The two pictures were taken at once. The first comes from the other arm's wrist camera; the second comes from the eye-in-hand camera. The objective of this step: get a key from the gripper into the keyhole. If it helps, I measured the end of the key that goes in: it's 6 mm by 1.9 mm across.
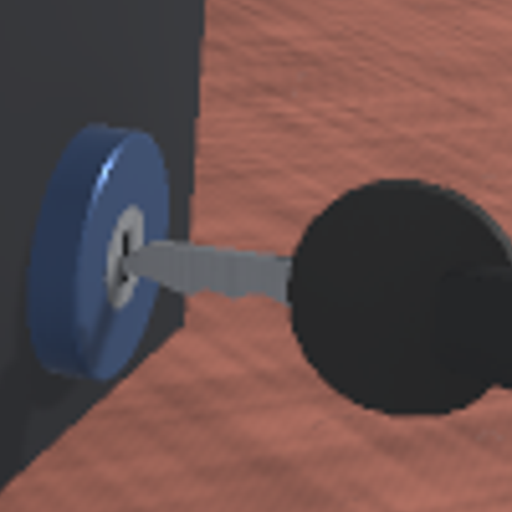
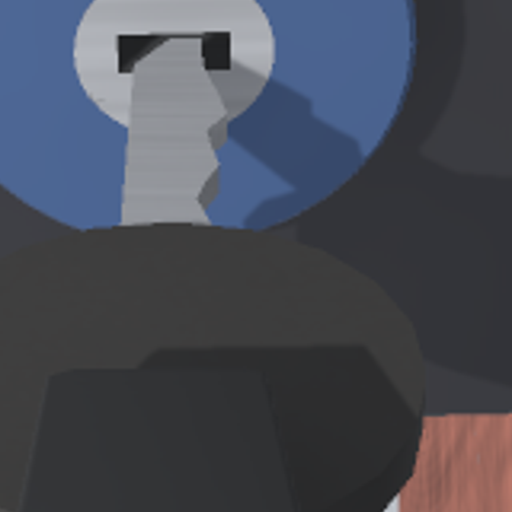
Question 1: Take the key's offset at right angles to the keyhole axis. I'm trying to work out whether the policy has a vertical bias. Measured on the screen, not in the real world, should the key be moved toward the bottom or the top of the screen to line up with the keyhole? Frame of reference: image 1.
Top
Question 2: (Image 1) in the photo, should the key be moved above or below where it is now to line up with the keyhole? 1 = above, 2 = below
1
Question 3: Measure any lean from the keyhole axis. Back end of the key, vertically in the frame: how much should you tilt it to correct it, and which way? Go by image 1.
3°, down
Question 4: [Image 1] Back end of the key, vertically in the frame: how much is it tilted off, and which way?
3°, up
